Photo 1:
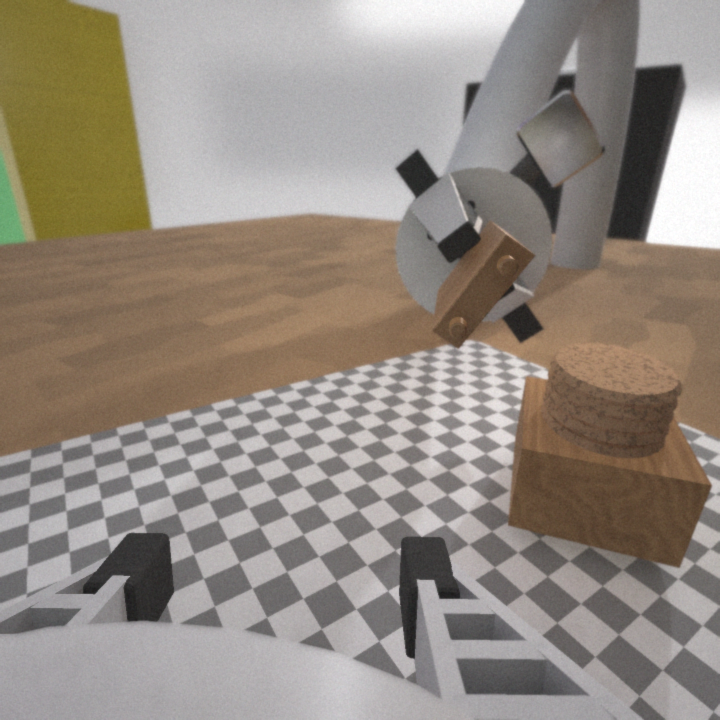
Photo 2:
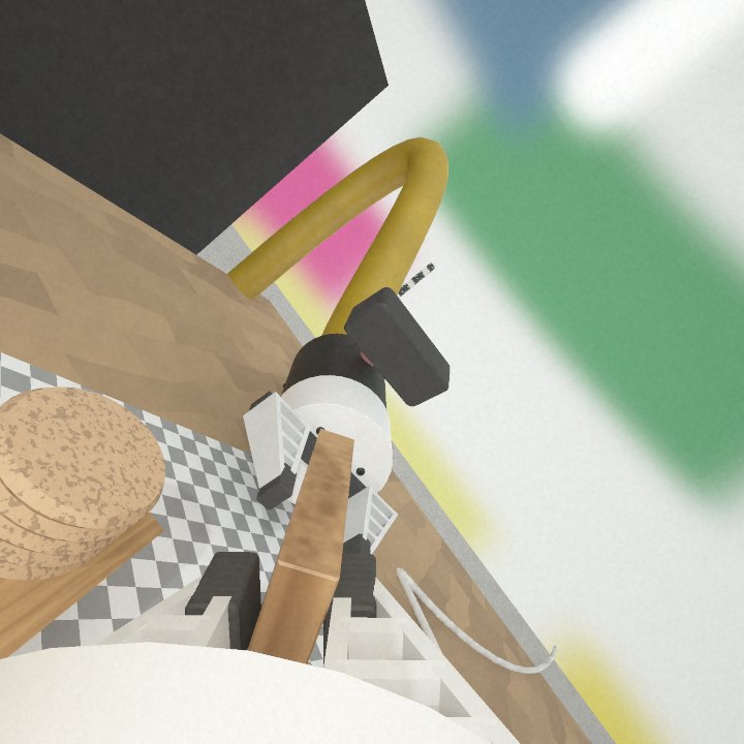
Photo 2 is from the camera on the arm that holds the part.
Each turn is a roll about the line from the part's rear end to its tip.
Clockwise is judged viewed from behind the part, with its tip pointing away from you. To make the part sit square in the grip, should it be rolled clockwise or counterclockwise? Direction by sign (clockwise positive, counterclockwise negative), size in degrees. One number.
-18
